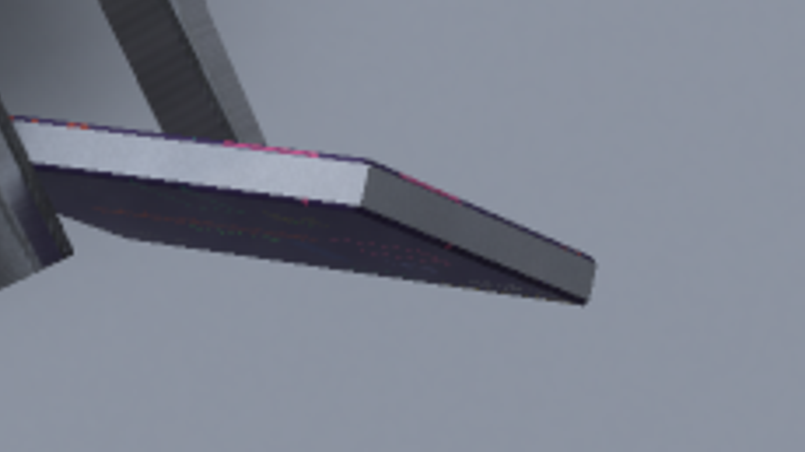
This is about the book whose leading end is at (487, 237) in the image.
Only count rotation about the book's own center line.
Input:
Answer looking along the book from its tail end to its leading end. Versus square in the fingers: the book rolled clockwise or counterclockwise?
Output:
Counterclockwise
